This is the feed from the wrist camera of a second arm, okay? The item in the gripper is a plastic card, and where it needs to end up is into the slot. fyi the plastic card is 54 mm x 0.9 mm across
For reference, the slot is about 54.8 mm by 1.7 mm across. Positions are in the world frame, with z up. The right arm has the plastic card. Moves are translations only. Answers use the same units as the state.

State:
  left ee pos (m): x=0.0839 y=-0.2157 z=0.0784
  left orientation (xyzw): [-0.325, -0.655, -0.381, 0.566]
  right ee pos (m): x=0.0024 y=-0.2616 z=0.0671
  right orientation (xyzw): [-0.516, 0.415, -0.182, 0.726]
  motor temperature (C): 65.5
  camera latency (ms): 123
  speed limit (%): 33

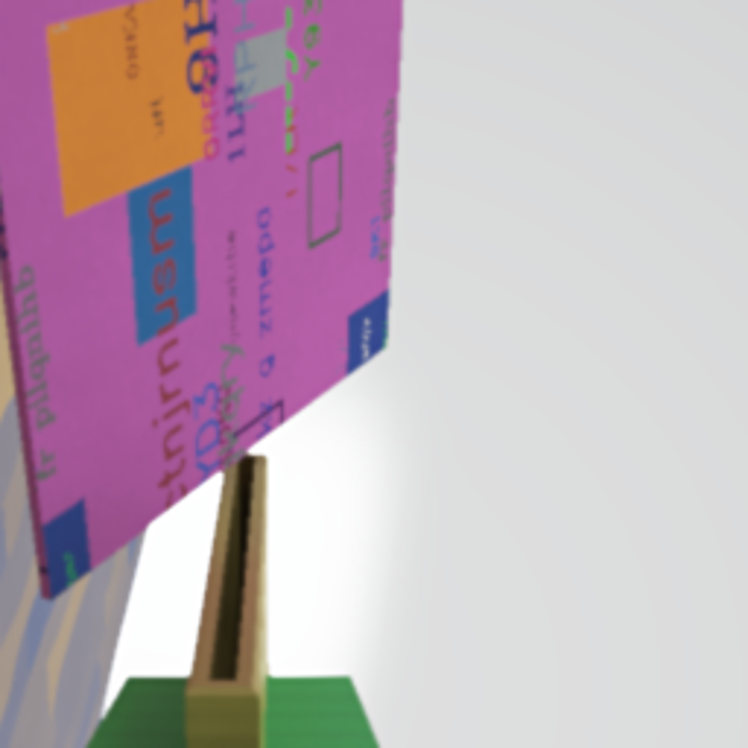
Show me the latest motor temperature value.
65.5 C

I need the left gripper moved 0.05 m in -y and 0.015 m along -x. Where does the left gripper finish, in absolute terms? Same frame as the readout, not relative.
x=0.0689 y=-0.2657 z=0.0784
